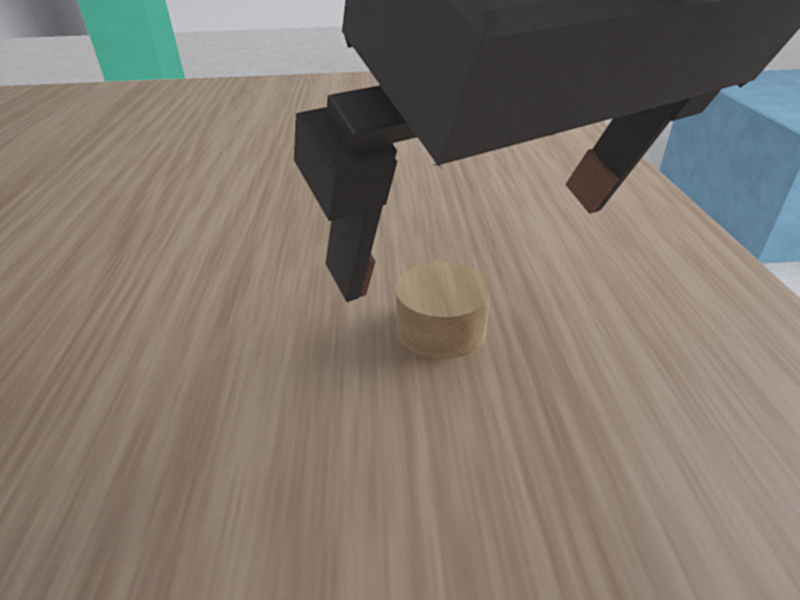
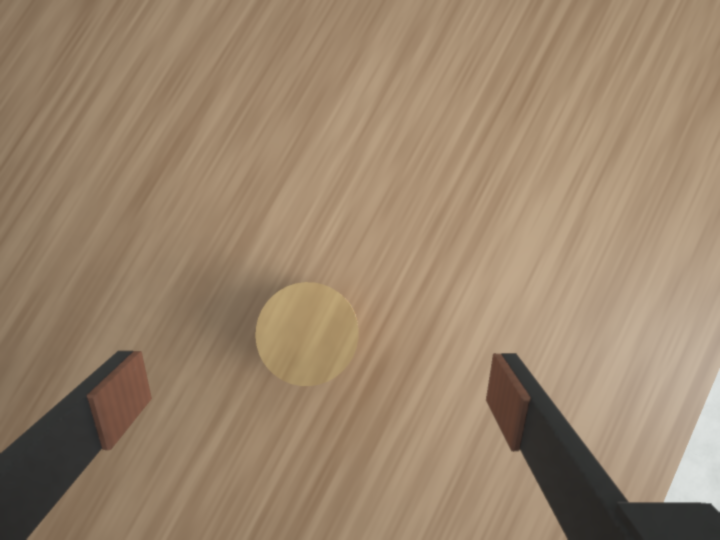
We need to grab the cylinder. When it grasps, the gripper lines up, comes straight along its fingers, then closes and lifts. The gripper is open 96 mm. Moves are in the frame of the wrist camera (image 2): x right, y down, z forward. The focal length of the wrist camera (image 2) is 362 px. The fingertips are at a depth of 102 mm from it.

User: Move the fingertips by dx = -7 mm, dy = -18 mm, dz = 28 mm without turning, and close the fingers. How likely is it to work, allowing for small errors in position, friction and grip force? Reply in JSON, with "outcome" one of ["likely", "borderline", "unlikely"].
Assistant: {"outcome": "likely"}

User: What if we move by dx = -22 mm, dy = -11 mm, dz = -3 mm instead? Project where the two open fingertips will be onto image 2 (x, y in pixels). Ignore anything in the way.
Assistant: (62, 336) and (412, 338)

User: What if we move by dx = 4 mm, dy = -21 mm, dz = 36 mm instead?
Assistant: (214, 293) and (465, 295)

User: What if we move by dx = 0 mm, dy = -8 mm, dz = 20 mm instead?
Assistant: (182, 334) and (467, 336)
